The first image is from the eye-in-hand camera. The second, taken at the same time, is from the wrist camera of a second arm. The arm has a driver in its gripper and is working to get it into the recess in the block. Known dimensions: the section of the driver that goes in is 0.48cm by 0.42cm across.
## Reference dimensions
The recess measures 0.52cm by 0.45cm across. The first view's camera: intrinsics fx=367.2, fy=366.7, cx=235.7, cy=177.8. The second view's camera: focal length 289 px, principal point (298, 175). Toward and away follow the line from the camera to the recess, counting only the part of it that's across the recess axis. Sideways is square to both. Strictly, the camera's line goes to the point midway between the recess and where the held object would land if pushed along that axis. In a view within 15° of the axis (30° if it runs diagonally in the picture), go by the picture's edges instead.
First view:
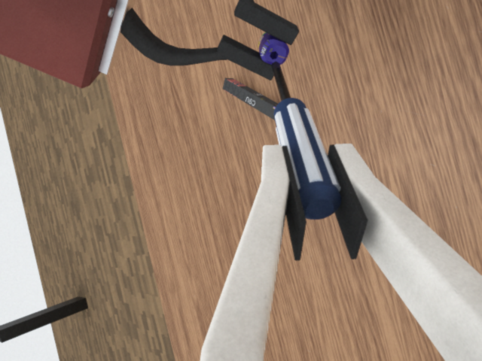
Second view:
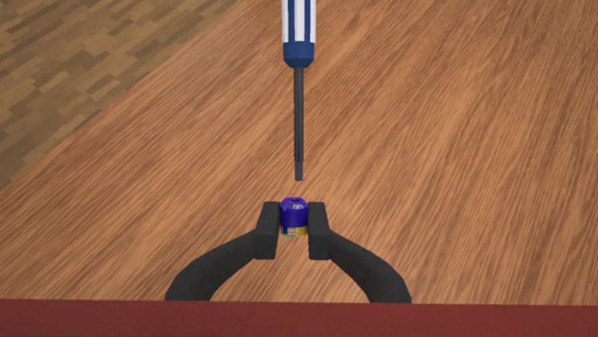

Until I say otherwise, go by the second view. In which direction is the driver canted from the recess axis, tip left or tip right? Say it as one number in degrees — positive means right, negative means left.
0
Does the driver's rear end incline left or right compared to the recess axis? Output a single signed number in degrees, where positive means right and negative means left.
0
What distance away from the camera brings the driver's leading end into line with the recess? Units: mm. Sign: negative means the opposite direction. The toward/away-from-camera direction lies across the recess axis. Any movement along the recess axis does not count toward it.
-0.2
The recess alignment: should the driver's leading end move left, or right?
left
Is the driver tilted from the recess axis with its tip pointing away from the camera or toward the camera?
away
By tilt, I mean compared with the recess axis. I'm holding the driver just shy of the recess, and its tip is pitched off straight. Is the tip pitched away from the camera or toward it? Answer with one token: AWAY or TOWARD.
AWAY
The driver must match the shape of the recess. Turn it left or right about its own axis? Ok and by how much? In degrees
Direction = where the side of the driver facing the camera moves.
Unclear from this view: somewhere between 28 degrees left and 2 degrees right. I'd look again from closer, or from another side.
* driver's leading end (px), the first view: (275, 65)
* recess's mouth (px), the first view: (274, 55)
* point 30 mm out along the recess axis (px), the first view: (282, 75)
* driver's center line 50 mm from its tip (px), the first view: (287, 104)
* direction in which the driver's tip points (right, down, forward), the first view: [-0.03, -0.61, 0.79]
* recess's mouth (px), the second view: (295, 200)
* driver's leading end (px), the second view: (298, 180)
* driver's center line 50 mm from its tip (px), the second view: (298, 78)
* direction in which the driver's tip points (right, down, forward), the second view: [0.00, 0.97, 0.24]
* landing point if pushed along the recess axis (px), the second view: (299, 200)
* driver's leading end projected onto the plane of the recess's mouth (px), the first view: (272, 58)
